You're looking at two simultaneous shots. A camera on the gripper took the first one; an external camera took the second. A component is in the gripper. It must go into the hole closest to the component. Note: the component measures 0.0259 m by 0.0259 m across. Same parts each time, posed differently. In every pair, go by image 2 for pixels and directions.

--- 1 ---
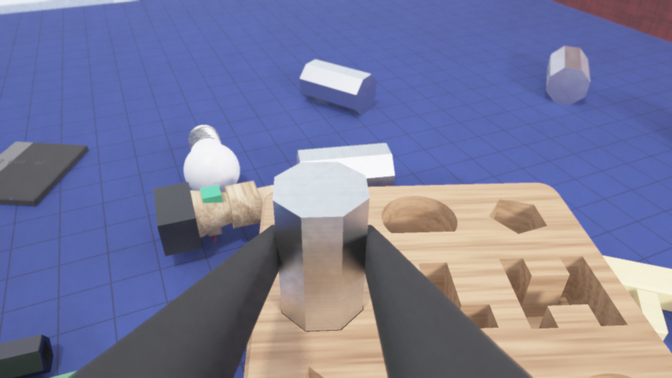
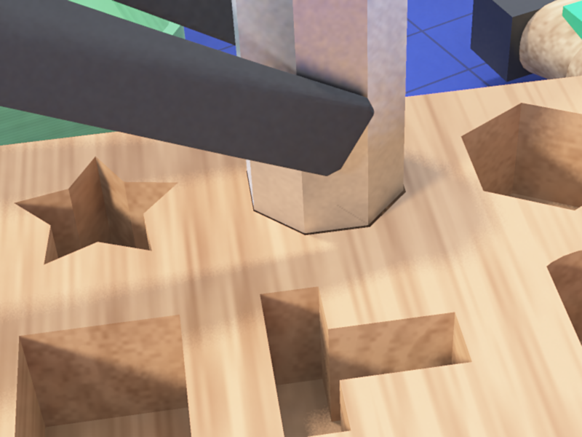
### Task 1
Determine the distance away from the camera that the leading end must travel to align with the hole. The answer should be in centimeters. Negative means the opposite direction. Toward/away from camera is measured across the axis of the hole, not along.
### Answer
-0.01

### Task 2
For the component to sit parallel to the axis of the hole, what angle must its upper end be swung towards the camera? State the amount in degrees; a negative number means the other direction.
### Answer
0
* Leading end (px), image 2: (324, 180)
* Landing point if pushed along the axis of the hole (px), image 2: (324, 181)

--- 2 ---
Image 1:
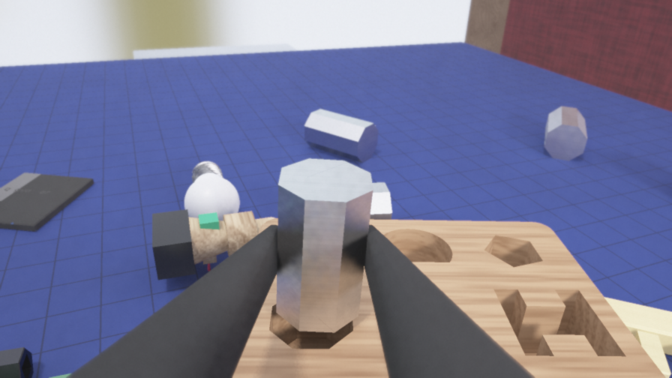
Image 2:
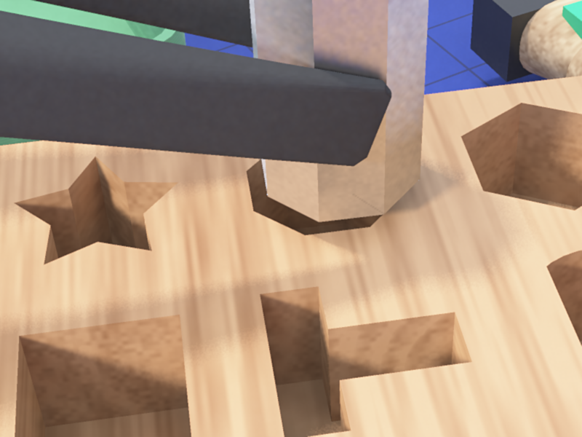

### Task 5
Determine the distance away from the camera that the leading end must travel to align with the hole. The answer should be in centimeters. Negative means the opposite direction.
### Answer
0.16

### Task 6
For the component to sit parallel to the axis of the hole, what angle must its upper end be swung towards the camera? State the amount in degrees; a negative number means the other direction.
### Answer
-2
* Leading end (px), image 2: (339, 166)
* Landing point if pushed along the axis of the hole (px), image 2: (339, 186)

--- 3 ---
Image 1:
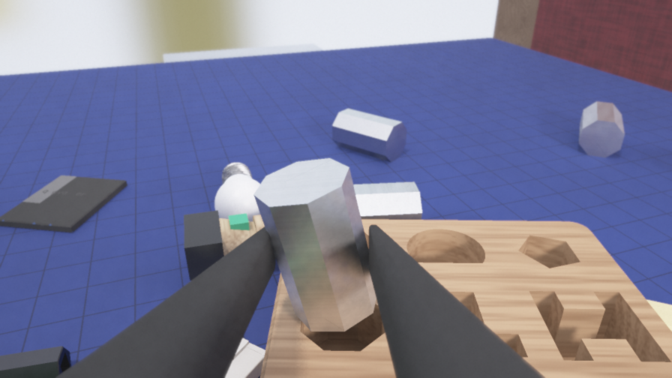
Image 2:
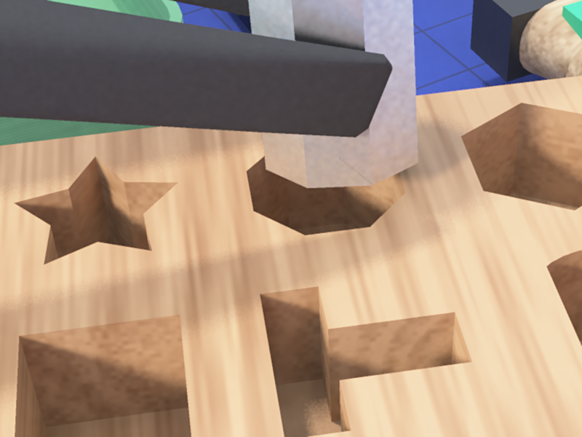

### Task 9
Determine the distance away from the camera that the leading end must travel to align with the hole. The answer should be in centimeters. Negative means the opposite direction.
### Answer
-0.25

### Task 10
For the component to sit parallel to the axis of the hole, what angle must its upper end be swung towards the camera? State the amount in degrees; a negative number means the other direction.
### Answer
13
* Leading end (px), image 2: (342, 152)
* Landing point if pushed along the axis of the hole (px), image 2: (343, 171)

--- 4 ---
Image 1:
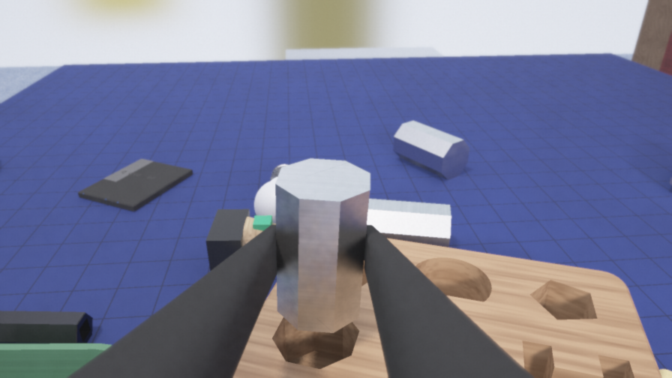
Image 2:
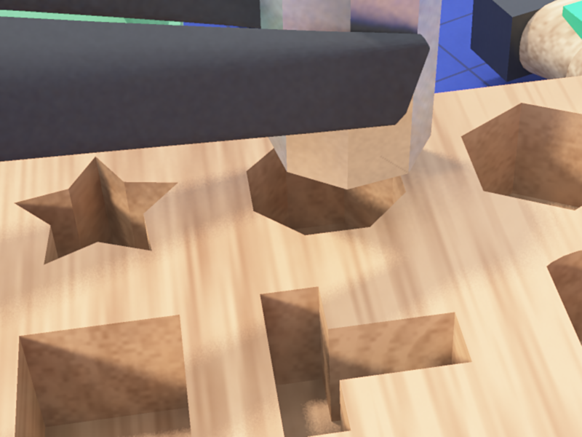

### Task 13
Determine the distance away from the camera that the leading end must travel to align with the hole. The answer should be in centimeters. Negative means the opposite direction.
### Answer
-0.06

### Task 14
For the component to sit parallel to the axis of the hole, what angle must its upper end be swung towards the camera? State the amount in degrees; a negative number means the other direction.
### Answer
-2
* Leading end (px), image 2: (348, 134)
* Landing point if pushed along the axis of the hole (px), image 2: (348, 178)

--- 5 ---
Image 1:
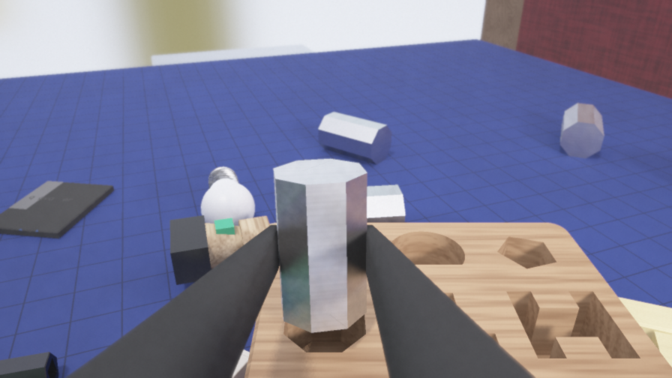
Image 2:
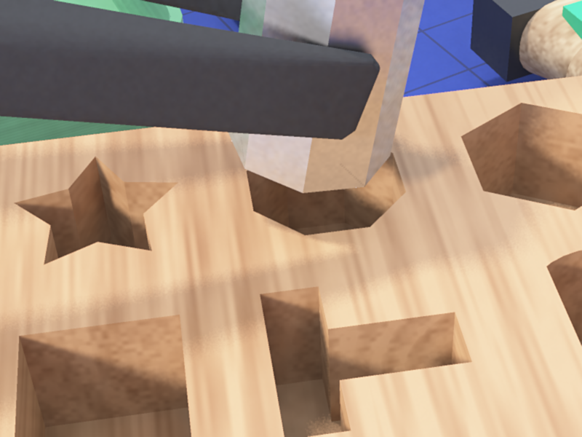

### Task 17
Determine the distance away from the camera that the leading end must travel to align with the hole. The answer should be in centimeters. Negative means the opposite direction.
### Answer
-0.01

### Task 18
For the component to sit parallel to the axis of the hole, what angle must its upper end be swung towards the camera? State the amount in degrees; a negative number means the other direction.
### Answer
2
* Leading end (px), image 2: (308, 143)
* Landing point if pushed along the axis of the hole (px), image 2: (310, 181)
